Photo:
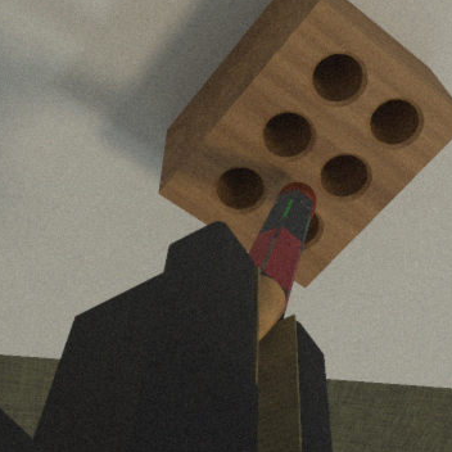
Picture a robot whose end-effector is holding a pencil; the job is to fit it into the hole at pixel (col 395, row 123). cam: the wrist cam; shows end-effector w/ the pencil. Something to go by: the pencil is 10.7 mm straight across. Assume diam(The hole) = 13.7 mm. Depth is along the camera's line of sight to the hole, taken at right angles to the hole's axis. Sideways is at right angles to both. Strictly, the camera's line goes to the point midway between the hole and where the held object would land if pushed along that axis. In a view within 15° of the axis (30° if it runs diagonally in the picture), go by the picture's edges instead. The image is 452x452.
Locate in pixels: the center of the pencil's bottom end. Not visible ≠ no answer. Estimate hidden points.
(297, 200)
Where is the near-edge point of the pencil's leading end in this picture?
(292, 185)
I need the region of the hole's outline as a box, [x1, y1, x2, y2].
[370, 100, 419, 146]
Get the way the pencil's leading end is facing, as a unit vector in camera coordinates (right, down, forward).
[0.13, -0.16, 0.98]
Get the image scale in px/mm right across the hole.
3.7
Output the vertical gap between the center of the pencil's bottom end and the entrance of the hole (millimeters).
8.1
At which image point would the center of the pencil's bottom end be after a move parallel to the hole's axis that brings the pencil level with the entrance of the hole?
(294, 186)
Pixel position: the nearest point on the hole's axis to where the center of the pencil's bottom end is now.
(402, 136)
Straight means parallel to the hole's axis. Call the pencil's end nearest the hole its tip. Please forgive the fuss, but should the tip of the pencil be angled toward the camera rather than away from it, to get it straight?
Yes
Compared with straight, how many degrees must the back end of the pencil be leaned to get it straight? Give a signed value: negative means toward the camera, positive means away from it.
+20.3°
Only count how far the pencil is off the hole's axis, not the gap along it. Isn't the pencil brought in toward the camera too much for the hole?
No
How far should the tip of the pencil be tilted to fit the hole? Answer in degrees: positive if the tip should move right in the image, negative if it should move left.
-3.8°
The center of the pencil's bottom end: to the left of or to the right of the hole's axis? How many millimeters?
32.3 mm left
